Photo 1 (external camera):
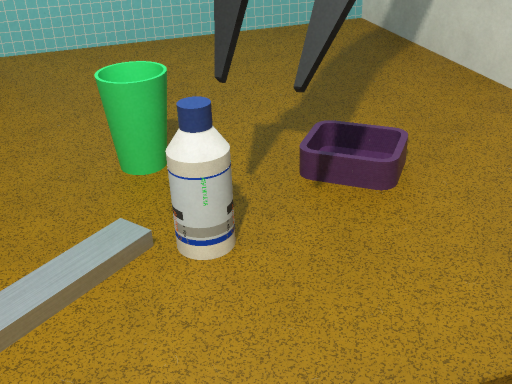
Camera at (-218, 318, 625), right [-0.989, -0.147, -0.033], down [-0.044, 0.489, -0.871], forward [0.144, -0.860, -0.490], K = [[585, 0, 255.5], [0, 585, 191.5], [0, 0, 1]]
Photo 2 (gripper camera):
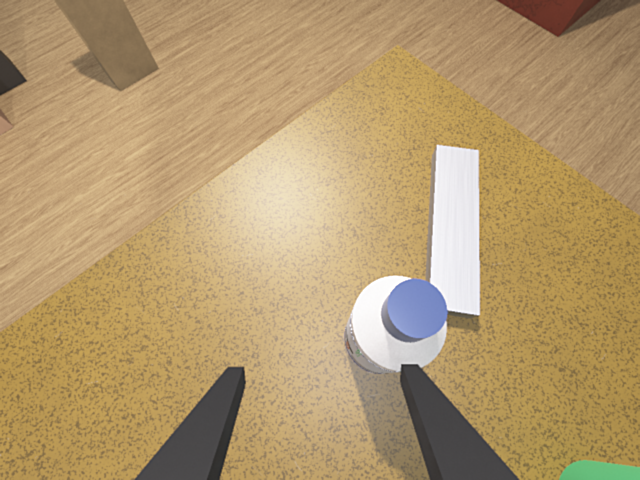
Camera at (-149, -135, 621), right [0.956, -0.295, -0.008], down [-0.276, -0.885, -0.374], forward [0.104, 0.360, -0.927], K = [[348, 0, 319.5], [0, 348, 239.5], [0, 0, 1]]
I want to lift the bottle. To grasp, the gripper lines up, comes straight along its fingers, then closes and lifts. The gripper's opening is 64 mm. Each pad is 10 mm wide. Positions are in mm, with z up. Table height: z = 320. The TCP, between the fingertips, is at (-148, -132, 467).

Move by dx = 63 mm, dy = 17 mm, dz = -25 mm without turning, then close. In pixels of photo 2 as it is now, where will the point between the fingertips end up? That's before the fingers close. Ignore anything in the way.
(429, 302)

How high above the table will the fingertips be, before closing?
122 mm

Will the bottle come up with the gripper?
Yes.
